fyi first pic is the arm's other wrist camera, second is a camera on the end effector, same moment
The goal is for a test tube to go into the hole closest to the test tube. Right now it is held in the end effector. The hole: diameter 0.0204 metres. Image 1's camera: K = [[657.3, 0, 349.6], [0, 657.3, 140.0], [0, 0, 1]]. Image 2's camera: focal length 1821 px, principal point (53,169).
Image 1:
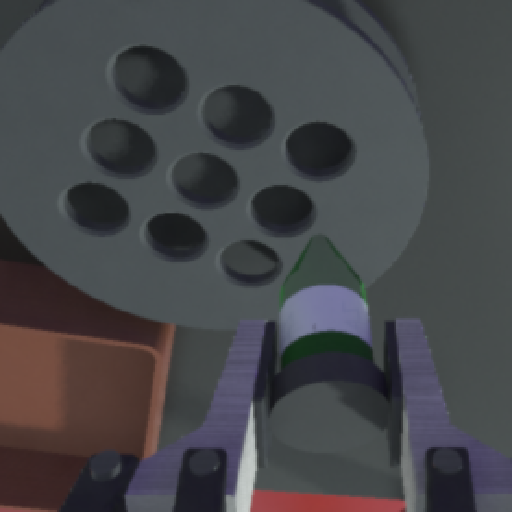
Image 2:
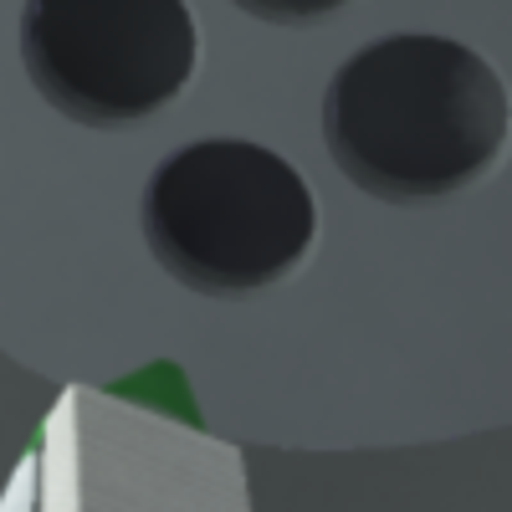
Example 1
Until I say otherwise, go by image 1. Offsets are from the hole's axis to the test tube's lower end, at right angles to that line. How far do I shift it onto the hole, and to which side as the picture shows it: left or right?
1.1 mm to the left
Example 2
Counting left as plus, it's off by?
-1.1 mm
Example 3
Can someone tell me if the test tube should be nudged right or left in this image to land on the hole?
It should be nudged left.
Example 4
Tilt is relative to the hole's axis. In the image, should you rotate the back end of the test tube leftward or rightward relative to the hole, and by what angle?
Leftward, 4°
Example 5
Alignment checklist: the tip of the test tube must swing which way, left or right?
right
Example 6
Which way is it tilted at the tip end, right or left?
left
